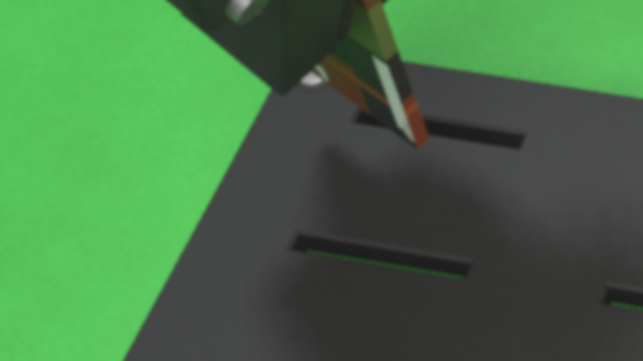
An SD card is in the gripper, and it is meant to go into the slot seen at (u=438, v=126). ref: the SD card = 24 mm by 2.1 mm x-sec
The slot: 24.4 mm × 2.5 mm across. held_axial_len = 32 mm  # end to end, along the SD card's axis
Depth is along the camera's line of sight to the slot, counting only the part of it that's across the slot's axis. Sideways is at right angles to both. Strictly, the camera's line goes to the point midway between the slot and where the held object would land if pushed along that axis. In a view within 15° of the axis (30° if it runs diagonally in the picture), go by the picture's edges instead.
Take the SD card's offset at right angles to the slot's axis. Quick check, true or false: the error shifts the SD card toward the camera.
True
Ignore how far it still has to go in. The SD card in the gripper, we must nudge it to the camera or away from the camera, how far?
Away from the camera, 2.6 mm.
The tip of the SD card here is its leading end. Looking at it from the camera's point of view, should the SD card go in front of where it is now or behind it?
behind
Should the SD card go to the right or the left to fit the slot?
It should go to the right.
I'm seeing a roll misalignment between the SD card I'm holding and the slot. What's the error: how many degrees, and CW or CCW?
25.9° CW
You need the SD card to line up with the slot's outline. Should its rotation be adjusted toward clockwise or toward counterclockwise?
It should be adjusted toward counterclockwise.
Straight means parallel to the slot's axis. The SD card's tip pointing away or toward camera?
away
